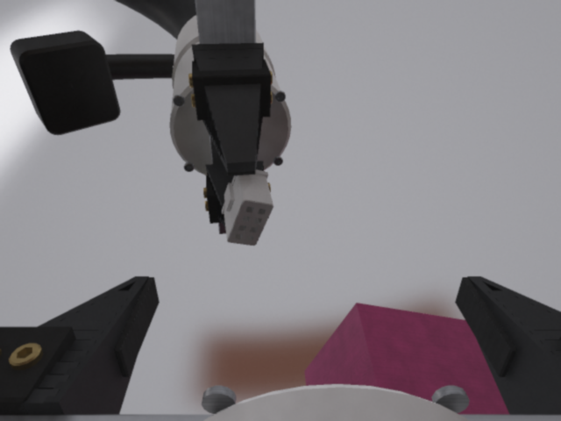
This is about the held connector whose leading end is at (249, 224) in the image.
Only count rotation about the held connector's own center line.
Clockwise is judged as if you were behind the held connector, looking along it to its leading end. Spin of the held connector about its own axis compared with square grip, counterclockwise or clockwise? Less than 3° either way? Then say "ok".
counterclockwise

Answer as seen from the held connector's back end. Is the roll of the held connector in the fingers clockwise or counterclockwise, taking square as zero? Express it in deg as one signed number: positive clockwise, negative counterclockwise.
-19
